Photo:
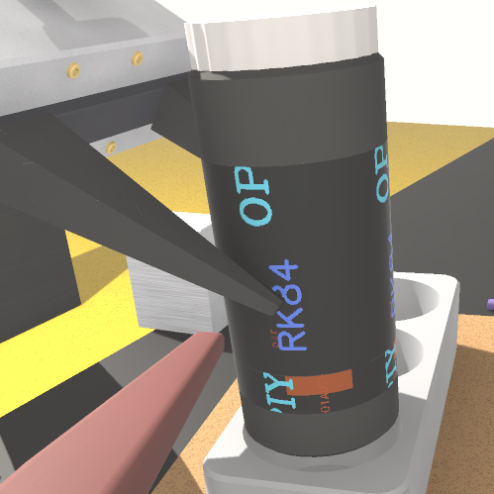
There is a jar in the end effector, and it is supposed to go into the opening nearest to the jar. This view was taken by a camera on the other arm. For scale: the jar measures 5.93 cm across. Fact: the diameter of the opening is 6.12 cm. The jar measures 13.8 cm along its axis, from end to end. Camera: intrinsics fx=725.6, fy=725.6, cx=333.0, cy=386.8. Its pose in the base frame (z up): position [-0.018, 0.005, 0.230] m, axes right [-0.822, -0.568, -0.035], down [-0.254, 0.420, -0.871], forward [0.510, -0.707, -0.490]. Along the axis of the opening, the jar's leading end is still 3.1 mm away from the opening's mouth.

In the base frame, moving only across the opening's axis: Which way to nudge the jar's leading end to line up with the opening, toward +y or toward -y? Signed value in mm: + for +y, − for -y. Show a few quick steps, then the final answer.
Move to the right ≈ -0.1 mm, along [-0.80, -0.60, 0.00]
Move away from the viewer ≈ -1.4 mm, along [0.60, -0.80, 0.00]
y: -0.1 × -0.6 + -1.4 × -0.8 = 1.2 mm
Answer: 1.2

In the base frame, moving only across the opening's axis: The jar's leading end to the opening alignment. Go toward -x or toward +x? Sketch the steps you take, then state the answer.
Move to the right ≈ -0.1 mm, along [-0.80, -0.60, 0.00]
Move away from the viewer ≈ -1.4 mm, along [0.60, -0.80, 0.00]
x: -0.1 × -0.8 + -1.4 × 0.6 = -0.8 mm
Answer: -x

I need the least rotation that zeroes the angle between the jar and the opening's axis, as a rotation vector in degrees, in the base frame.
[1, -2, 0]

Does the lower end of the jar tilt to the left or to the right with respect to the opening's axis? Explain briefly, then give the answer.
Lower end at (321, 416)
50 mm back along its center line: (309, 294)
If it were straight, that would be at (315, 294)
The difference has a component of 6.5 px to the left
At about 2.85 px/mm, that's 6.5 / 2.85 = 2.3 mm
Its rear end leans asin(2.3 / 50) = 3° that way, so its lower end points to the right
Answer: right

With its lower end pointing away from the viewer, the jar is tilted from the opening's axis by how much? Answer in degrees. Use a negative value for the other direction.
-1

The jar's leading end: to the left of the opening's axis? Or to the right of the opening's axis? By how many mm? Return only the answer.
right, 0.1 mm

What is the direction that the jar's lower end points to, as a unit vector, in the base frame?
[-0.04, -0.02, -1.00]

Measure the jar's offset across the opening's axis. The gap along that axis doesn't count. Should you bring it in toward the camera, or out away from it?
In toward the camera
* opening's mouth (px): (322, 424)
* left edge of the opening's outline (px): (242, 429)
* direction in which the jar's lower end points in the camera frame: [0.08, 0.87, 0.48]
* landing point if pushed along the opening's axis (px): (322, 423)
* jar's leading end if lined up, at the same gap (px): (321, 418)
